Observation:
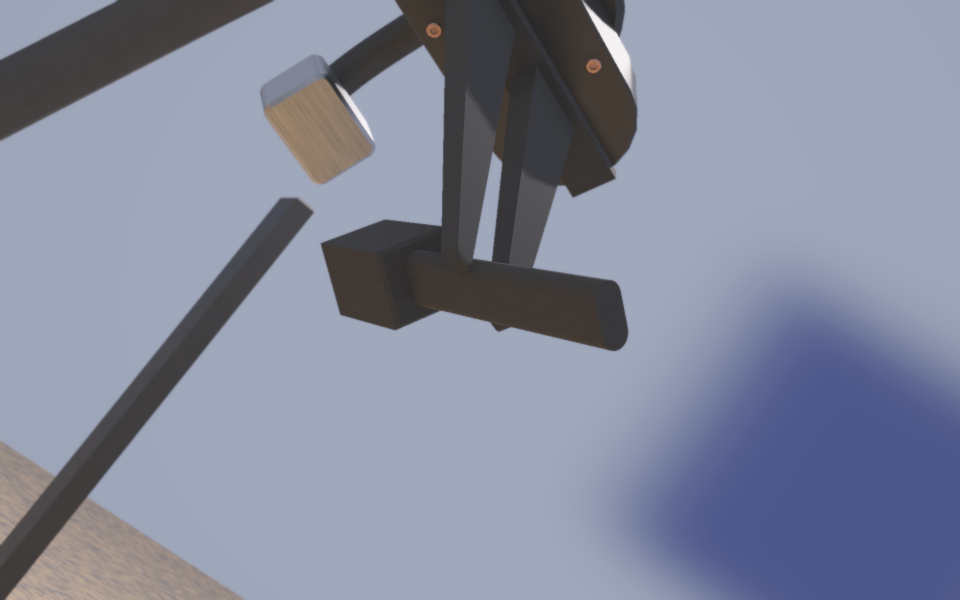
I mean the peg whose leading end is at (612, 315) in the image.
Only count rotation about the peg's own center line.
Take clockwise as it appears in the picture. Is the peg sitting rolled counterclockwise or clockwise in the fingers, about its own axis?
Clockwise
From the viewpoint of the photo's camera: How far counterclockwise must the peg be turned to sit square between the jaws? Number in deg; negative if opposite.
24
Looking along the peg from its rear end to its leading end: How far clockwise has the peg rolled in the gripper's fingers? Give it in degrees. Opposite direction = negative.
-24
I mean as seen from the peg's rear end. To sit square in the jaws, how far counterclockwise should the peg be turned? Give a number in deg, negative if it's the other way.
-24
